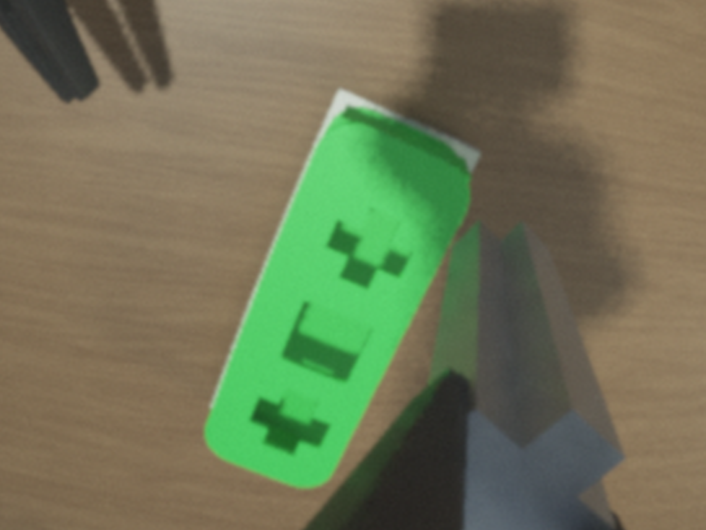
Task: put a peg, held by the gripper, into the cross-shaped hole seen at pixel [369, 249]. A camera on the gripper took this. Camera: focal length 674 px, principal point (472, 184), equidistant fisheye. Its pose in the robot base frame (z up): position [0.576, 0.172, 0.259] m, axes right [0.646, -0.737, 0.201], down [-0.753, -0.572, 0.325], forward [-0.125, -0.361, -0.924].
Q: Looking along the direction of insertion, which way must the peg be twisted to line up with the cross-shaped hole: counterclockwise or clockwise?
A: counterclockwise
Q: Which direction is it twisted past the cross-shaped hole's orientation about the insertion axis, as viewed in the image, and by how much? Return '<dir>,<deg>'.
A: clockwise,19.7
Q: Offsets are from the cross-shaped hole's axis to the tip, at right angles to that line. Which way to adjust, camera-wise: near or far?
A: Far.
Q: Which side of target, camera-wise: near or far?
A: Near.
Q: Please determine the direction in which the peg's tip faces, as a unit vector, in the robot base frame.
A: [0.00, -0.28, -0.96]
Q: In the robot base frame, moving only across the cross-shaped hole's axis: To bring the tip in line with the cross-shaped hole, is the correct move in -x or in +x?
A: -x
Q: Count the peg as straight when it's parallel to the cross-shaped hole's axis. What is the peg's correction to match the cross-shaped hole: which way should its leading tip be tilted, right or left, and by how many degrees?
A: Left, 5.7 degrees
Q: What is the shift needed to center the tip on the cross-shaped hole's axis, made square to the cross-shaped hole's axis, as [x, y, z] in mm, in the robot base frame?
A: [-33.7, 26.3, -4.1]
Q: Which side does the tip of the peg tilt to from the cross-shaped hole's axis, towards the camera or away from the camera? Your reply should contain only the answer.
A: Away
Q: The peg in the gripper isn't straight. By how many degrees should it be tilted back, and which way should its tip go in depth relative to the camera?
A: 7.6°, tip toward the camera
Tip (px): (499, 266)
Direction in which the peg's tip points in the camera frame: [0.01, -0.16, 0.99]
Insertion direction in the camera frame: [-0.09, -0.28, 0.96]
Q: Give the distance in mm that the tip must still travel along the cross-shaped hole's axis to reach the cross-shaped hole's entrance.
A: Can't tell exactly at this size: roughly 35 to 61 mm. A closer look would settle it.
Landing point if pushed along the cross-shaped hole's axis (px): (485, 224)
